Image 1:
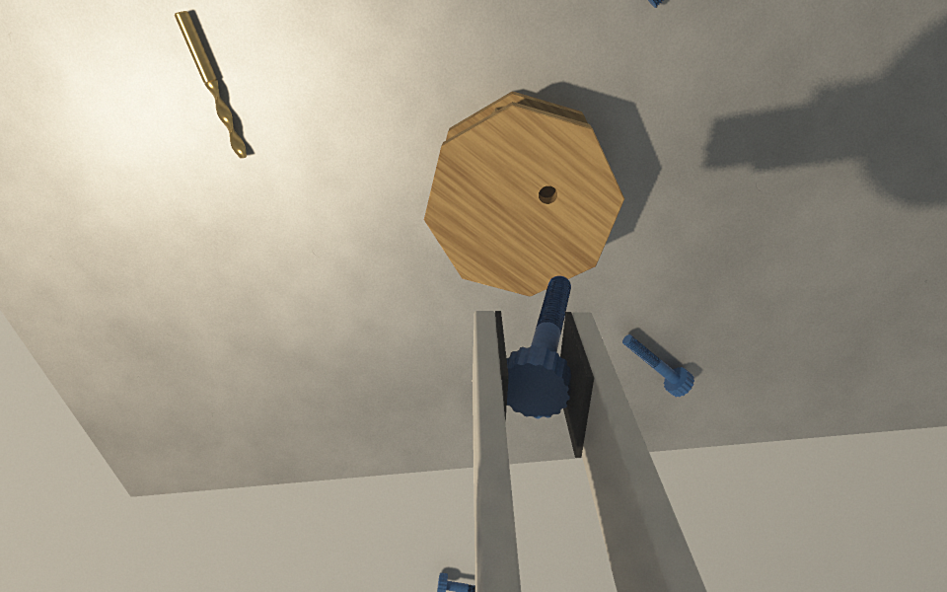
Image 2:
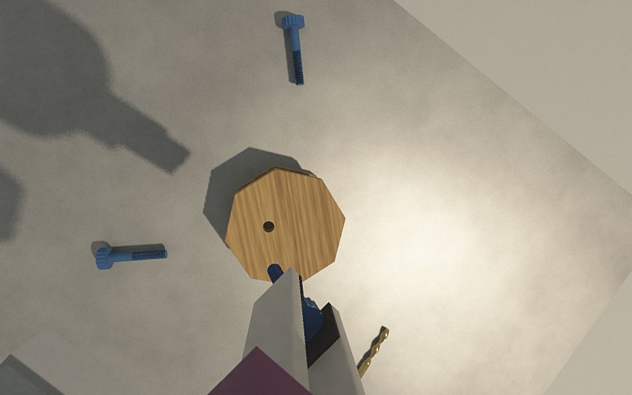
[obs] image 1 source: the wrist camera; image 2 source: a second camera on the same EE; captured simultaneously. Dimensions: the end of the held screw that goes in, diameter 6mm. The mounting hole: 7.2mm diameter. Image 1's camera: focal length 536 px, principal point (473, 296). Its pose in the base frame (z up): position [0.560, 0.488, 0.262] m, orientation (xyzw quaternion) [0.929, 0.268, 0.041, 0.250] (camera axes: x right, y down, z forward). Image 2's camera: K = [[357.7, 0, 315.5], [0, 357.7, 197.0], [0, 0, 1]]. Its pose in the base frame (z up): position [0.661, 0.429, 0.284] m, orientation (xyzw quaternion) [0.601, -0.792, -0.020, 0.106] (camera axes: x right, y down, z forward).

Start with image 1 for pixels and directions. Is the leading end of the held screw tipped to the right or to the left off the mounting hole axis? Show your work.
Leading end at (559, 285)
30 mm back along its center line: (541, 356)
If it were straight, that would be at (571, 351)
The difference has a component of 30.2 px to the left
At about 4.75 px/mm, that's 30.2 / 4.75 = 6.4 mm
Its rear end leans asin(6.4 / 30) = 12° that way, so its leading end points to the right
Answer: Right
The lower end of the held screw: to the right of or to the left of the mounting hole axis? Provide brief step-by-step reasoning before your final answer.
Leading end at (559, 285), mounting hole at (547, 195)
Gap along the axis ≈ 72.4 mm
Pushed straight in, it lands at (544, 195)
Its miss has a component of 3.7 px to the left
Scale that way ≈ 2.69 px/mm
Offset = 3.7 / 2.69 = 1.4 mm
Answer: Left
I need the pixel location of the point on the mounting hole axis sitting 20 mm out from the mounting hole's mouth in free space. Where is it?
(551, 213)
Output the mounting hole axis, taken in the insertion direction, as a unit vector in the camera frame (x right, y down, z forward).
[0.06, -0.49, 0.87]
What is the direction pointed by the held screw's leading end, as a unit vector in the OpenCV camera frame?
[0.26, -0.53, 0.81]
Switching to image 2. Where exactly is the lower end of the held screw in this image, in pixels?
(273, 269)
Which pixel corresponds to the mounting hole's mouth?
(268, 226)
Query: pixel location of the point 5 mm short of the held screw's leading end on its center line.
(276, 274)
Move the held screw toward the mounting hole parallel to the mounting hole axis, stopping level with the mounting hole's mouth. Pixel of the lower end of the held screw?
(270, 228)
